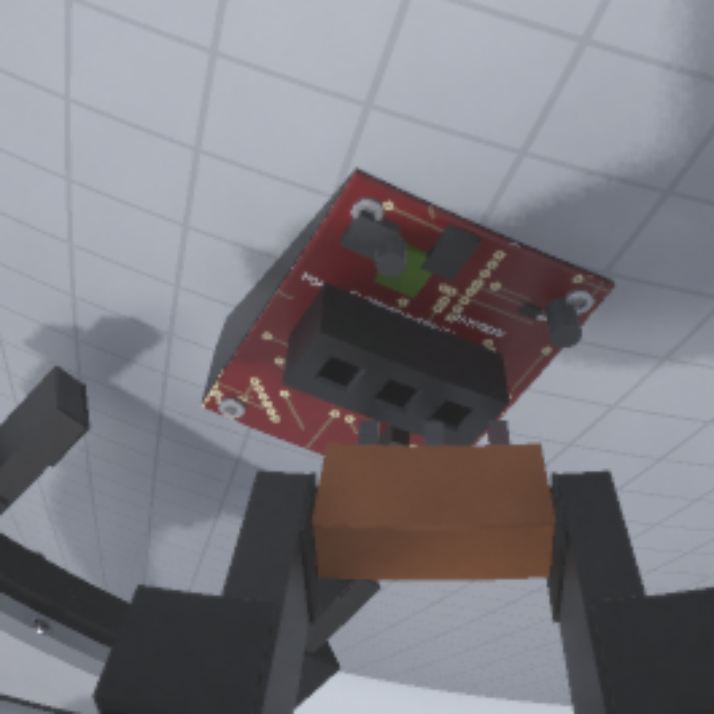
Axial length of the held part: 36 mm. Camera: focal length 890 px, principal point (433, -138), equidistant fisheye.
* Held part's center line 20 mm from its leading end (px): (433, 492)
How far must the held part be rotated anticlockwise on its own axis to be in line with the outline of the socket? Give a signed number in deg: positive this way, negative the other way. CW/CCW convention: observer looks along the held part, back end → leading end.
-30
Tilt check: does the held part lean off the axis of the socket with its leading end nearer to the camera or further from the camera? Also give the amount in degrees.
11° further
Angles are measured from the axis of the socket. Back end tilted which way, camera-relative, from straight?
Toward the camera.
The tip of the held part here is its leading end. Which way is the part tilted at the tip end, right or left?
Right
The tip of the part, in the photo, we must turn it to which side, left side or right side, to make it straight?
left
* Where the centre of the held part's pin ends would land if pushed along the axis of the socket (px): (433, 418)
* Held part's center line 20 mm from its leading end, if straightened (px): (437, 507)
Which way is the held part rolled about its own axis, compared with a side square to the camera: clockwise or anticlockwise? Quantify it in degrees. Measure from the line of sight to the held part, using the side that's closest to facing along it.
0°
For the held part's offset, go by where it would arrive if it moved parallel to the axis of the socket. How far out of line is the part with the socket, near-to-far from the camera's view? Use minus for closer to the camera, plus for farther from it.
+6.6 mm
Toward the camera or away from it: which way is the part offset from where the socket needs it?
Away
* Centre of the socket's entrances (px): (396, 396)
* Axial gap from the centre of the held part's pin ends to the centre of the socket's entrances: 2.6 mm
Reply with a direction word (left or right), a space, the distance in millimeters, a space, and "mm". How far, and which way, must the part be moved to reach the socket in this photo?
left 6.8 mm
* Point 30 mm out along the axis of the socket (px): (397, 518)
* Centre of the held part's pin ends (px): (433, 428)
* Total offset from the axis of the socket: 9.5 mm
